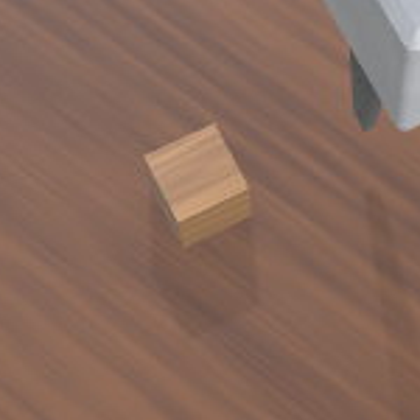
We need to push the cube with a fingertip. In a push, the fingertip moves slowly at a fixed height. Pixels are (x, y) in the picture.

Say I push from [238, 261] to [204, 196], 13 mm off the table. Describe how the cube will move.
It slides along with almost no turn.
